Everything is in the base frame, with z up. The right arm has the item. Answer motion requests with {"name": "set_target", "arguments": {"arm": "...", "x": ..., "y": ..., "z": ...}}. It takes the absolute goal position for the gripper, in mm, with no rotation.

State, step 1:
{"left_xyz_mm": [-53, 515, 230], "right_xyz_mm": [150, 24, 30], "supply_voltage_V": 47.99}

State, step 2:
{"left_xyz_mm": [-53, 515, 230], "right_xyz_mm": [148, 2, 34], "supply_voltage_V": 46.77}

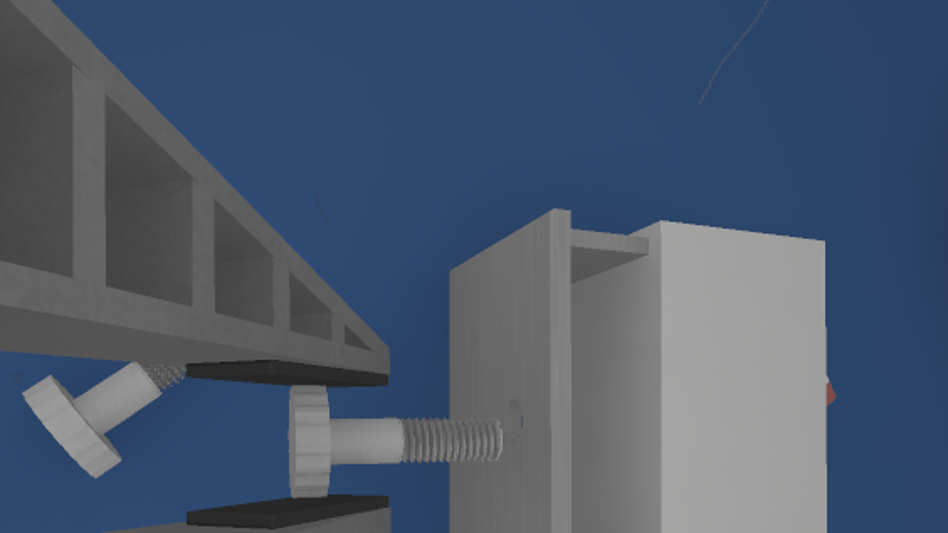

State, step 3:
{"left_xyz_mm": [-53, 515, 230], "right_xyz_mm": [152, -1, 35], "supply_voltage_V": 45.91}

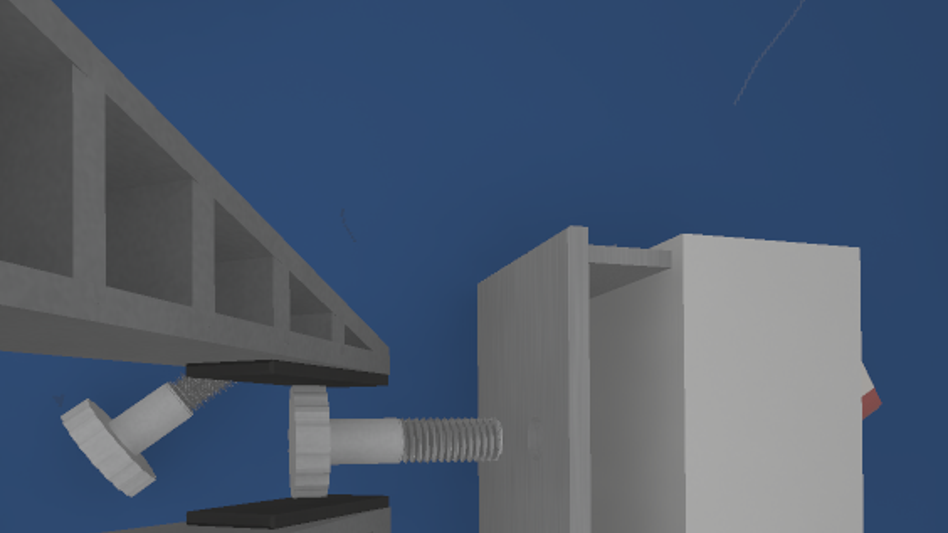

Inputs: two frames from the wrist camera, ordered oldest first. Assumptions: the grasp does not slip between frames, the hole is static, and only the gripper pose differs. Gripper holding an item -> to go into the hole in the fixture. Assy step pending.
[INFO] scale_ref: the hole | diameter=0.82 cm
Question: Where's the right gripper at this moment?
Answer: [152, -1, 35]
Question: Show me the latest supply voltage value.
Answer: 45.91 V
